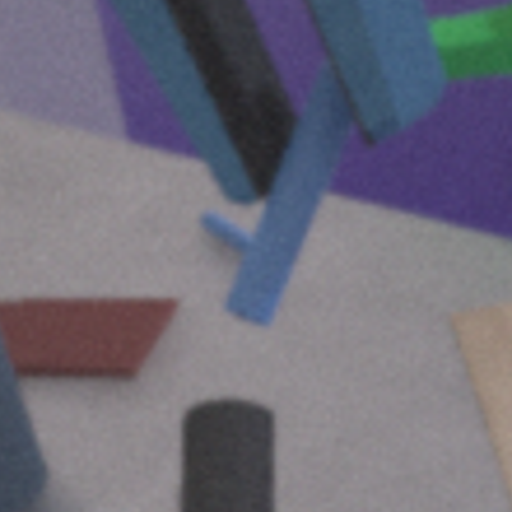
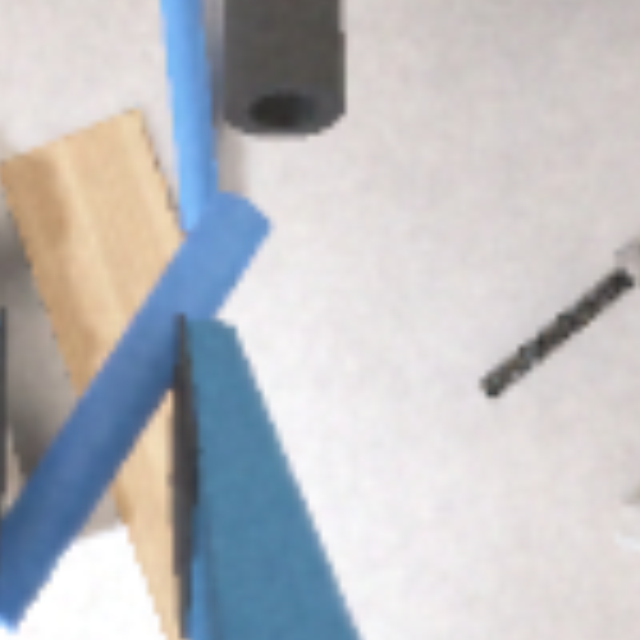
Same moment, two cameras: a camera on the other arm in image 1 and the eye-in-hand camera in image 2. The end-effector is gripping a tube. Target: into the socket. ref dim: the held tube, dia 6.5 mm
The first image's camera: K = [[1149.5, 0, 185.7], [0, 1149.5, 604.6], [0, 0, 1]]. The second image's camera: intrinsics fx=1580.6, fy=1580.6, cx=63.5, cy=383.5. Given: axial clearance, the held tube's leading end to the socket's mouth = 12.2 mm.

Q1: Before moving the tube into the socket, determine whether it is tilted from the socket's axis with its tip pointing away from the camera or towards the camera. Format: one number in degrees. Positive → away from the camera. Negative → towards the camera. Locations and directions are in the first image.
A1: 21

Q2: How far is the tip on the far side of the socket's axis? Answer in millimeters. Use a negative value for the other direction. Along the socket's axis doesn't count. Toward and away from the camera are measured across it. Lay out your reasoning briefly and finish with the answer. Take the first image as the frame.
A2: The first image: tip at (246, 317), socket at (229, 419)
The second image: tip at (241, 213), socket at (284, 111)
Let g be the gap along the axis, d the offset away from the first image's camera, and s the offset to the right in the first image
s ≈ 1.9 mm
In the first image it looks 13.1 mm out along the axis: 0.9 g - 0.43 d = 13.1
In the second image it looks 9.5 mm out along the axis: 0.89 g + 0.39 d + 0.25 s = 9.5
Solving: g = 12.3 mm, d = -4.8 mm
Answer: -4.8

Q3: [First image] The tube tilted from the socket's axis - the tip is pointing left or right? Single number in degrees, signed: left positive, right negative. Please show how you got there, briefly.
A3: Tip at (246, 317)
30 mm back along its center line: (338, 93)
If it were straight, that would be at (249, 121)
The difference has a component of 84.1 px right
At about 7.62 px/mm, that's 84.1 / 7.62 = 11.0 mm
Its rear end leans asin(11.0 / 30) = 22° that way, so its tip points left
Answer: 22
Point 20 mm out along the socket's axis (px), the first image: (232, 284)
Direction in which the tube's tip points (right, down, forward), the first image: [-0.38, 0.92, 0.10]
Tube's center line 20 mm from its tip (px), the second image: (133, 381)
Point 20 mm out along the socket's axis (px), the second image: (286, 299)
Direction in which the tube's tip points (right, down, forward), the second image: [0.53, -0.80, 0.28]
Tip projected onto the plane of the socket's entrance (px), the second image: (241, 98)
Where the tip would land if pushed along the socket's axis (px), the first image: (244, 403)

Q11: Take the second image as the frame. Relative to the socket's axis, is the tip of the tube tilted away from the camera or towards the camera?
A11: Away

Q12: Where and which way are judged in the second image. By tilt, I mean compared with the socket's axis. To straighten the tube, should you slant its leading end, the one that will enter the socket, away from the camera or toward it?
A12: toward
